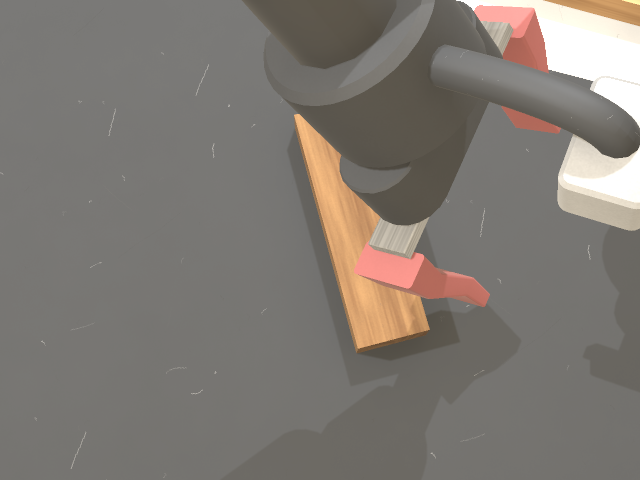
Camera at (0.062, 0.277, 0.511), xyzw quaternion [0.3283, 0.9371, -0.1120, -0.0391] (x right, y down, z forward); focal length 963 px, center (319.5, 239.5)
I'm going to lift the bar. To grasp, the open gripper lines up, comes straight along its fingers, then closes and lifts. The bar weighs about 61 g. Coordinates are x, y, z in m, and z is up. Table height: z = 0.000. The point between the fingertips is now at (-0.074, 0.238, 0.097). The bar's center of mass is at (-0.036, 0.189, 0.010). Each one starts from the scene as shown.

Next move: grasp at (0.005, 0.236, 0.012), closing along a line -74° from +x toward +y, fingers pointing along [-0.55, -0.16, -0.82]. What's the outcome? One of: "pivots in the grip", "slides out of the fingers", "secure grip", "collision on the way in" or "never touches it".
slides out of the fingers

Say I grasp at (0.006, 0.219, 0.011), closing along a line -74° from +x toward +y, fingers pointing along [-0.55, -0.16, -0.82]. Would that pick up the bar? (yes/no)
no

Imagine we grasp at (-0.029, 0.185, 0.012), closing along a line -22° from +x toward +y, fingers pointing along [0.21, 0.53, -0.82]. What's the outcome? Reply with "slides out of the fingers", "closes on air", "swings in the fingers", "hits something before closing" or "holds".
holds

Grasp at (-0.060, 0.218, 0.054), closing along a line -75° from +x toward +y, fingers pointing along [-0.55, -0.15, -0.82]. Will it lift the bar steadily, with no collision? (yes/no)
no

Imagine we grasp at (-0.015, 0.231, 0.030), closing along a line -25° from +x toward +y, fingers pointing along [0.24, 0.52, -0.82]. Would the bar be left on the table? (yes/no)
yes

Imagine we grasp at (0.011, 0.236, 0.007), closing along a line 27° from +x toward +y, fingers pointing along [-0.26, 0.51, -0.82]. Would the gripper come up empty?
Yes.

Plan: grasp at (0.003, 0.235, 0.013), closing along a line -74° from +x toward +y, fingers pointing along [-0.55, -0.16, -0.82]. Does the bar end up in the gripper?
No

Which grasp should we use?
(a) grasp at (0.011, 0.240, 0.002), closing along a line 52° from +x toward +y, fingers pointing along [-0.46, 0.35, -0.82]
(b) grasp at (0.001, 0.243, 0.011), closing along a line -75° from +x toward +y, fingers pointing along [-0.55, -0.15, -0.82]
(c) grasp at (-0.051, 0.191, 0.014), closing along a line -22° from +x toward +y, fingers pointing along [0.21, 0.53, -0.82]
(c)

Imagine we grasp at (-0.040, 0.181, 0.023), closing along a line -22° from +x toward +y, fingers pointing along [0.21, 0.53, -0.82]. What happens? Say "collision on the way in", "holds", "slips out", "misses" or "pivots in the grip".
holds

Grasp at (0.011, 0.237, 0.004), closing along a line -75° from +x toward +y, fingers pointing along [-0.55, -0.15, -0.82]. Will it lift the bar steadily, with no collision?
No
